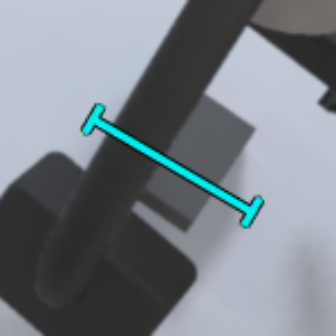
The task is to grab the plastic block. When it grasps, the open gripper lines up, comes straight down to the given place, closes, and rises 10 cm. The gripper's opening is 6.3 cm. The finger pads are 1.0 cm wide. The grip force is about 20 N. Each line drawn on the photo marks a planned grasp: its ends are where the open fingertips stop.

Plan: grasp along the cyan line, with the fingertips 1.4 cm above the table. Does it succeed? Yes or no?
Yes
